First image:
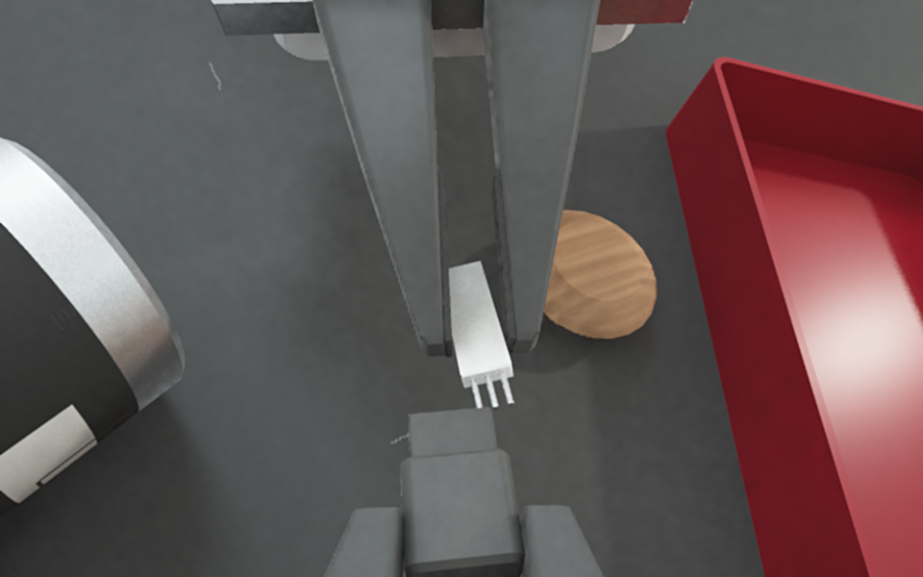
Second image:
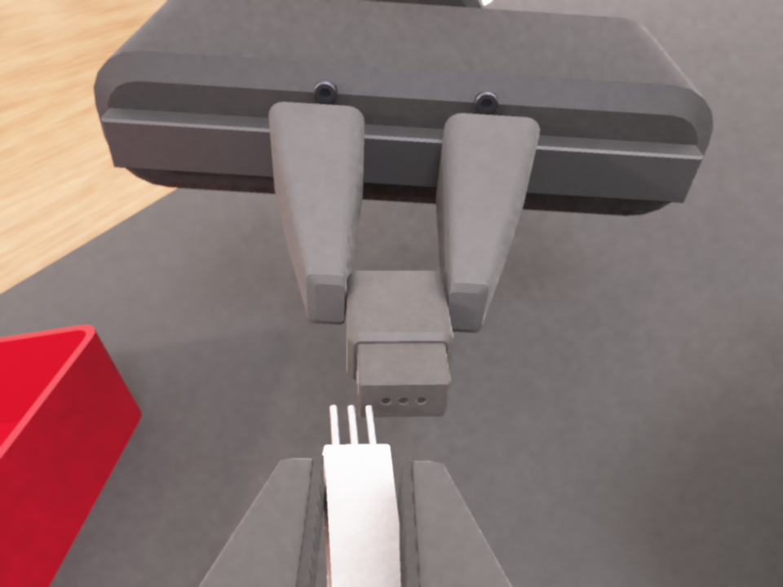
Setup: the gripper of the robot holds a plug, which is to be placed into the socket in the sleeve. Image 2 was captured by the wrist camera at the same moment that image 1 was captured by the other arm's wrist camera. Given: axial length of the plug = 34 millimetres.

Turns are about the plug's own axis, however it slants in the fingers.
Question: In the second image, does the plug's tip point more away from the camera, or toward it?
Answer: Away
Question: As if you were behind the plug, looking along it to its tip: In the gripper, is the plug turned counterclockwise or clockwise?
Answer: Clockwise
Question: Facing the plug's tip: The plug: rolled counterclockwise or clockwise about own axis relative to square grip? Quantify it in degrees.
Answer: 8.8° counterclockwise
